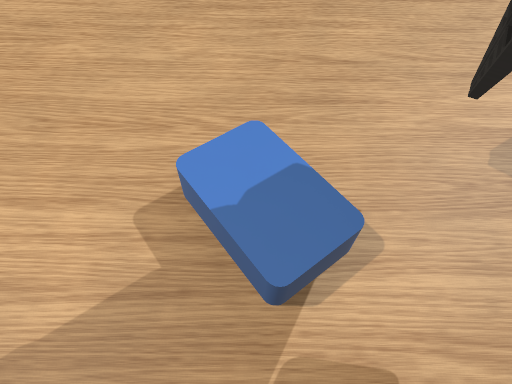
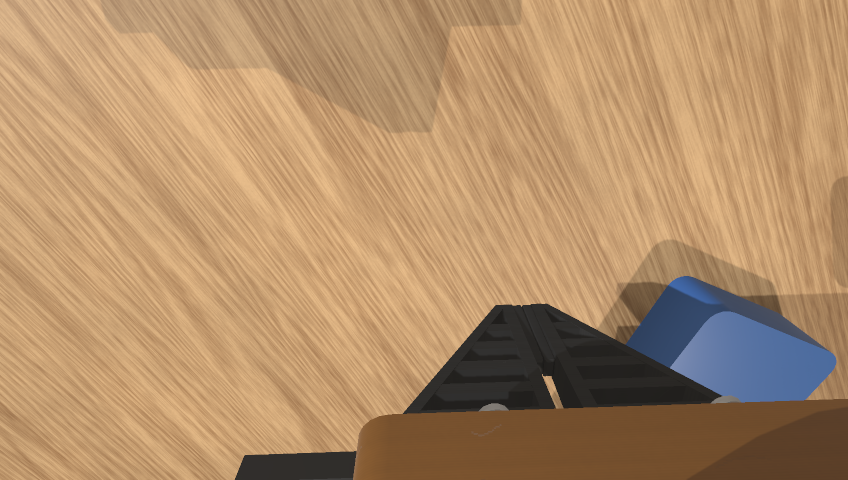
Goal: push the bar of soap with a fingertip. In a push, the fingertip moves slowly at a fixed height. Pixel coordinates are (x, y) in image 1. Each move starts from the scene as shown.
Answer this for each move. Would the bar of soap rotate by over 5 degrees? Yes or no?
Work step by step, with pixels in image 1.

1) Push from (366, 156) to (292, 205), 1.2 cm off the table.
Center of mass: (264, 203)
Looking along the push, its line passes 1.0 cm left of the center of mass.
Pushing on the left turns it clockwise.
Answer: Yes

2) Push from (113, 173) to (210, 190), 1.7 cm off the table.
Center of mass: (264, 203)
The line of the push goes through the center of mass.
The fingertip meets that side 44° from head-on, so it slides along it, and the force ends up left of the center of mass.
That turns it clockwise.
Answer: Yes

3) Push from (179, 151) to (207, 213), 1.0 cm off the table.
Center of mass: (264, 203)
Looking along the push, its line passes 3.0 cm right of the center of mass.
Pushing on the right turns it counterclockwise.
Answer: Yes

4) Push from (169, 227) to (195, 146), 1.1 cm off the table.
Center of mass: (264, 203)
Looking along the push, its line passes 4.8 cm left of the center of mass.
Pushing on the left turns it clockwise.
Answer: Yes

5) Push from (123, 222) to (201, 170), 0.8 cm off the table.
Center of mass: (264, 203)
Looking along the push, its line passes 4.5 cm left of the center of mass.
Pushing on the left turns it clockwise.
Answer: Yes
